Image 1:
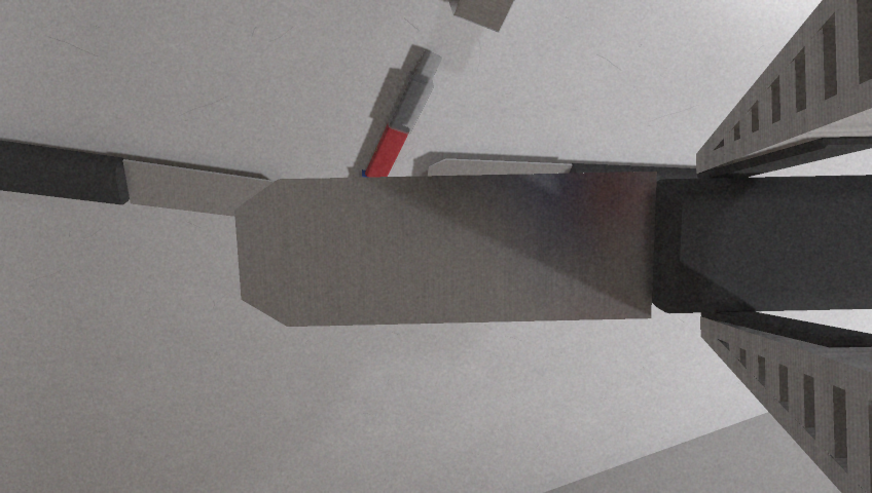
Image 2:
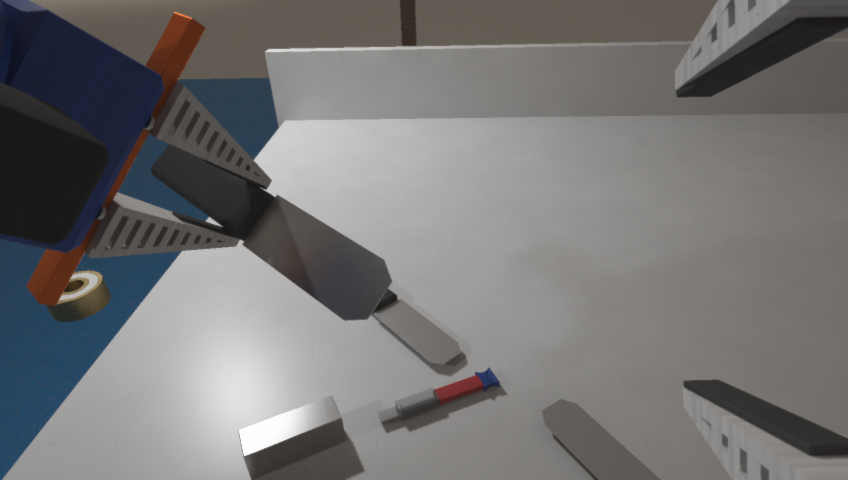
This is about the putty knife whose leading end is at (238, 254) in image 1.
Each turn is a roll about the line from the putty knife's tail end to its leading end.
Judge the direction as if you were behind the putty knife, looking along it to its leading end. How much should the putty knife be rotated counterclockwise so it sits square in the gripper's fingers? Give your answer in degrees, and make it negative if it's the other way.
-8

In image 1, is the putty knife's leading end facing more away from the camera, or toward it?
away

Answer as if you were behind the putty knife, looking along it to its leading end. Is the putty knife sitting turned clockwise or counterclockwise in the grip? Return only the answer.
counterclockwise
